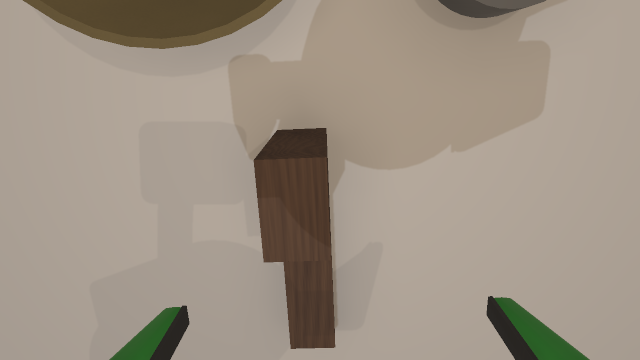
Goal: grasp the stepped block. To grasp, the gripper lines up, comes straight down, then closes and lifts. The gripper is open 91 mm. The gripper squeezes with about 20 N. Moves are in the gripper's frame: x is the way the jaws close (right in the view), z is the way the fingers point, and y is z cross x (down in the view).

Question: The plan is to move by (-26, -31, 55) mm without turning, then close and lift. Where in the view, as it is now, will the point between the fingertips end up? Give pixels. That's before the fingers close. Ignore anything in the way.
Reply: (269, 169)

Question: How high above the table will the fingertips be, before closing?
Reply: 45 mm

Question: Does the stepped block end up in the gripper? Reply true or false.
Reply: true

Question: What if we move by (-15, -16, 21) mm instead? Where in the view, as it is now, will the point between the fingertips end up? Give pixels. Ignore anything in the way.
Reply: (289, 233)
